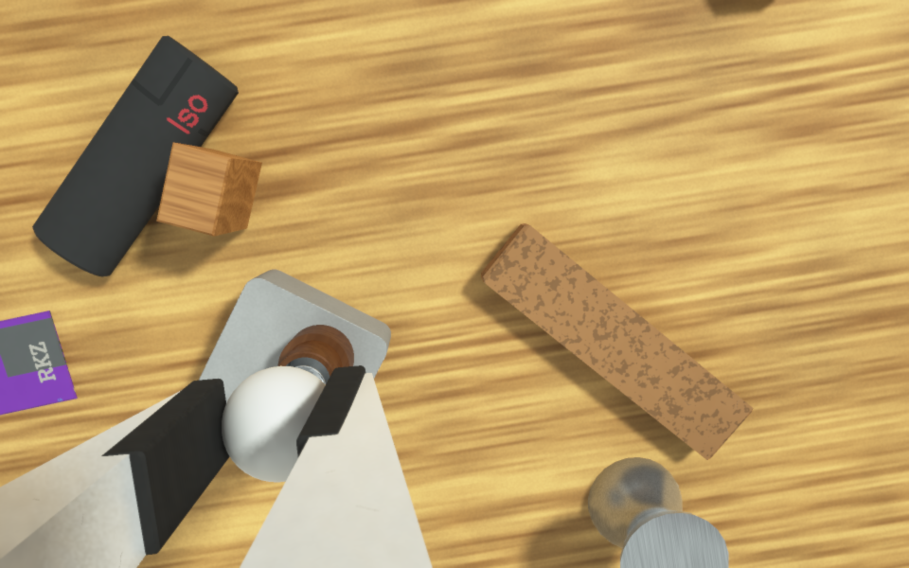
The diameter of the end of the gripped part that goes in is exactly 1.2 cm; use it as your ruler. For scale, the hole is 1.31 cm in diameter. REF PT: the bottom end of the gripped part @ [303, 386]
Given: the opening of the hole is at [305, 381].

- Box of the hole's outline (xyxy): [280, 357, 330, 405]
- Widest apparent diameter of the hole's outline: 50 px
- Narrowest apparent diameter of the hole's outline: 48 px
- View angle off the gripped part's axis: 20°
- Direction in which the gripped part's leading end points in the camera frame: [-0.04, -0.15, 0.99]
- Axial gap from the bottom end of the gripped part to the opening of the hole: 3.9 mm
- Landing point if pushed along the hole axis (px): [306, 382]
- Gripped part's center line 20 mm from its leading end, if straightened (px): [287, 412]
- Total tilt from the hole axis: 0°
